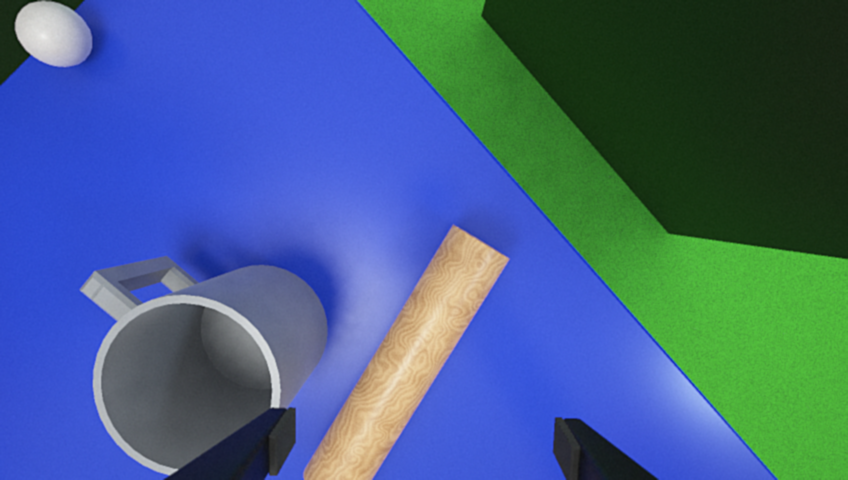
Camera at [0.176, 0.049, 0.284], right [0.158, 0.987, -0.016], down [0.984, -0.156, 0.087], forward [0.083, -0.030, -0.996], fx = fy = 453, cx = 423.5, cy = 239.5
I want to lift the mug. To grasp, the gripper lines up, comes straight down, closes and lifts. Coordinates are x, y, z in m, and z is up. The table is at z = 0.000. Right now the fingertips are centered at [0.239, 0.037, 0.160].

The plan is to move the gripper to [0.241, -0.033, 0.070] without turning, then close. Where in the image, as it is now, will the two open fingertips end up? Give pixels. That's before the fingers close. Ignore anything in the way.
[211, 357] and [361, 362]

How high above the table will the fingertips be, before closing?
0.070 m

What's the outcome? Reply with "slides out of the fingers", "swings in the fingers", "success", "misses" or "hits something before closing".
success
